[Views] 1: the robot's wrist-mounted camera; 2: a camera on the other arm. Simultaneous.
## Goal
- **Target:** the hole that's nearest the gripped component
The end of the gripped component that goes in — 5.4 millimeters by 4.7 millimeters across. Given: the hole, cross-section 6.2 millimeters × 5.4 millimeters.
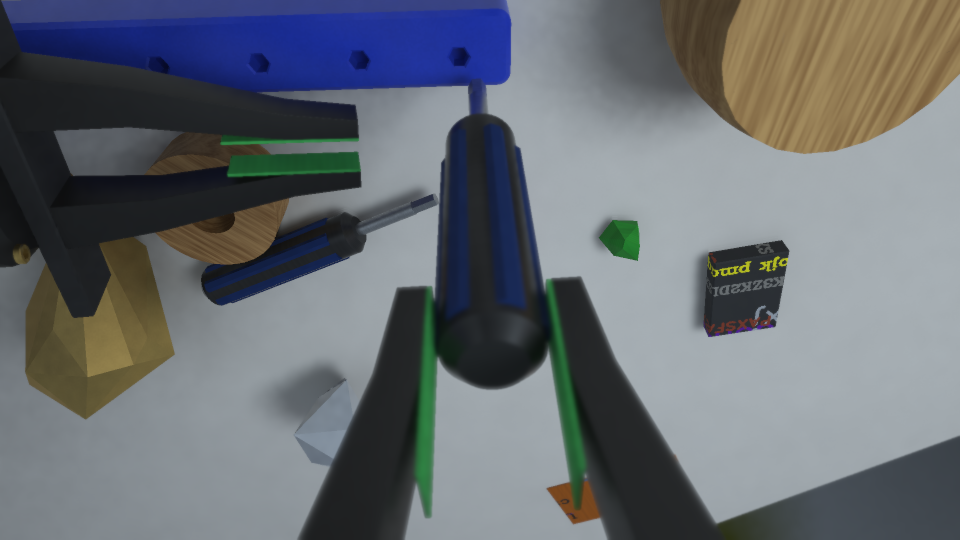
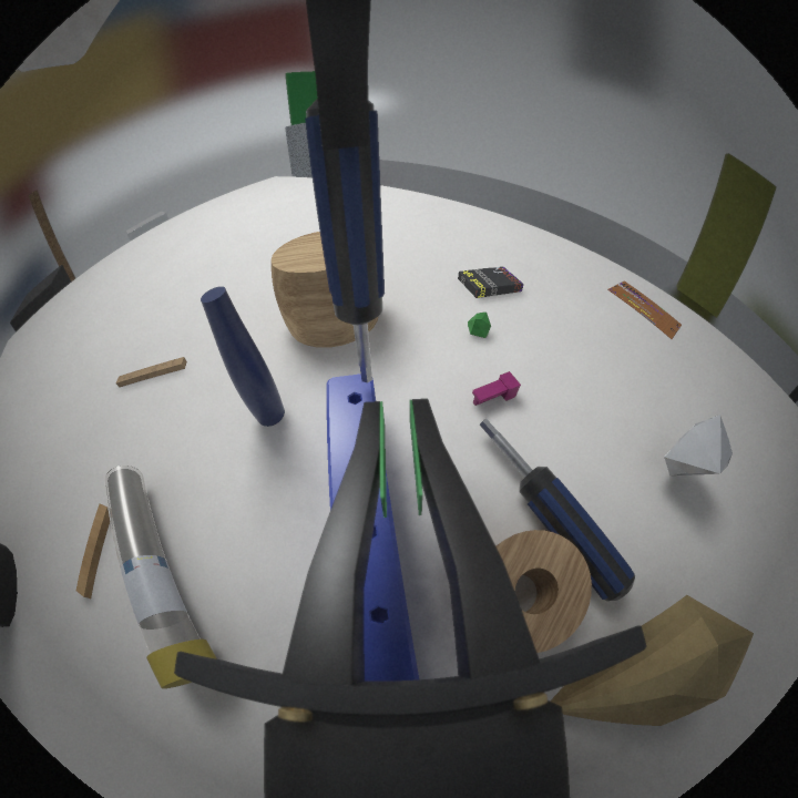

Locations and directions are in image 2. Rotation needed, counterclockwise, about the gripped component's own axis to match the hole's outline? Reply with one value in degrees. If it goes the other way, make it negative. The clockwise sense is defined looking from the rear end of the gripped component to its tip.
-2

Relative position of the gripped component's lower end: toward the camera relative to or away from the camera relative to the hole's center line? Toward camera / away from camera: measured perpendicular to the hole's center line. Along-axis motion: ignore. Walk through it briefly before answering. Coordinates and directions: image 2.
Image 2: tip at x=366, y=379, hole at x=354, y=398
Image 1: tip at x=477, y=85, hole at x=458, y=57
Let g be the gap along the axis, d the offset away from image 2's camera, and s the offset to the right in image 2
s ≈ 6.6 mm
In image 2 it looks 7.4 mm out along the axis: 0.63 g + 0.78 d - 0.03 s = 7.4
In image 1 it looks 5.5 mm across the axis (right is positive): 1.0 d + 0.09 s = 5.5
Solving: g = 6.0 mm, d = 4.9 mm
Answer: away

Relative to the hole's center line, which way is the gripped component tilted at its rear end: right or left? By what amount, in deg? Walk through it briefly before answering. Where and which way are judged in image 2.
Tip at x=366, y=379
50 mm back along its center line: x=355, y=280
If it were straight, that would be at x=355, y=280
The difference has a component of 0.0 px left
At about 2.99 px/mm, that's 0.0 / 2.99 = 0.0 mm
Its rear end leans asin(0.0 / 50) = 0° that way
Answer: 0°

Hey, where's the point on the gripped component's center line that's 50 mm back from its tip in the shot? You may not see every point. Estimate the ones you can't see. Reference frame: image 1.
x=482, y=170

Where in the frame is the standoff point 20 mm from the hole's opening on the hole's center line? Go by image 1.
x=458, y=84

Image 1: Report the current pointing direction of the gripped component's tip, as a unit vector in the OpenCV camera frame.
[-0.03, -0.64, 0.77]

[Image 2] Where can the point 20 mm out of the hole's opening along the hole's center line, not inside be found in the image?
x=349, y=367

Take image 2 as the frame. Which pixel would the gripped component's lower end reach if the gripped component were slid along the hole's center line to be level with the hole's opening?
x=367, y=387

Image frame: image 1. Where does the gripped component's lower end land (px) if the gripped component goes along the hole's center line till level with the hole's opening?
x=476, y=78
